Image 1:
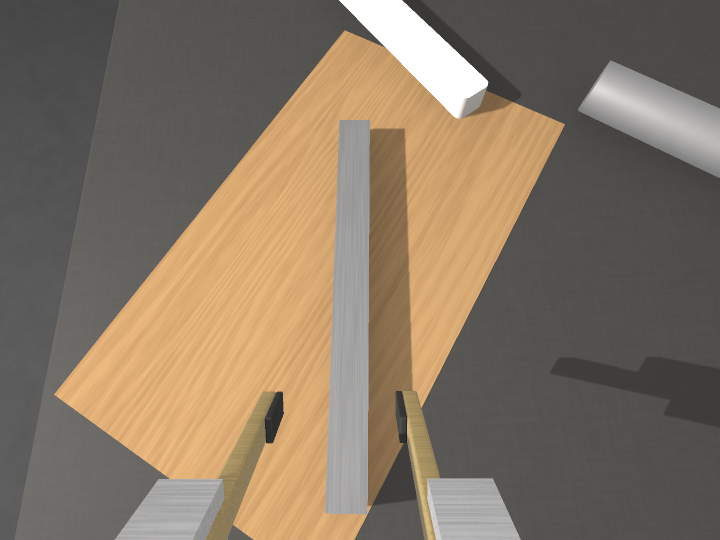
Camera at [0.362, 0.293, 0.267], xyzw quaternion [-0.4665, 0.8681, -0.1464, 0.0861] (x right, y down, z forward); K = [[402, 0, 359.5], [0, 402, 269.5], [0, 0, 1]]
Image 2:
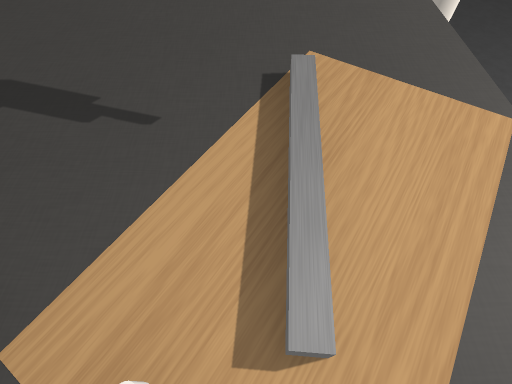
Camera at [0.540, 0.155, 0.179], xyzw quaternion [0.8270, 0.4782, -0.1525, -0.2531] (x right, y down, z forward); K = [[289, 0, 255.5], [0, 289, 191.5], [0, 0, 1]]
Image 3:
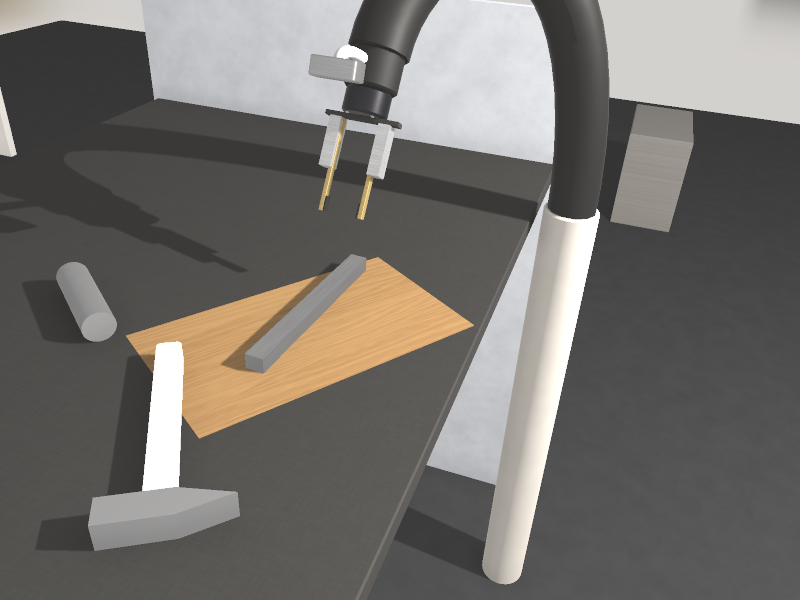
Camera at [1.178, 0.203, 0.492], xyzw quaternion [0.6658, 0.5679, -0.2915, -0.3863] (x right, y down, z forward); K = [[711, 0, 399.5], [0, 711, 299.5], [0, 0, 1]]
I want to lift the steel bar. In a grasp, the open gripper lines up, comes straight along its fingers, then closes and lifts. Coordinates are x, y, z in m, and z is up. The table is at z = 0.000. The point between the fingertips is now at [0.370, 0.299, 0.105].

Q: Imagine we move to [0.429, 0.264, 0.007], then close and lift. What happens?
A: It's held firmly, and lifts cleanly.

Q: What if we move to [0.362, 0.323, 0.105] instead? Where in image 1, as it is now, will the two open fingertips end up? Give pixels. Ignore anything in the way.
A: [238, 459] and [355, 458]

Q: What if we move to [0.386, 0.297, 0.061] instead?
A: [289, 373] and [375, 372]

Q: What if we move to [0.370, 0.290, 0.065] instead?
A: [315, 393] and [405, 393]

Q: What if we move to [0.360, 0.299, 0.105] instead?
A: [296, 426] and [410, 425]

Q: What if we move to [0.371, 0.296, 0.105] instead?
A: [289, 395] and [400, 395]

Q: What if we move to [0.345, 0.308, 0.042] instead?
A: [317, 460] and [401, 460]

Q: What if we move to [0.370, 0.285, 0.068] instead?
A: [323, 387] and [413, 387]
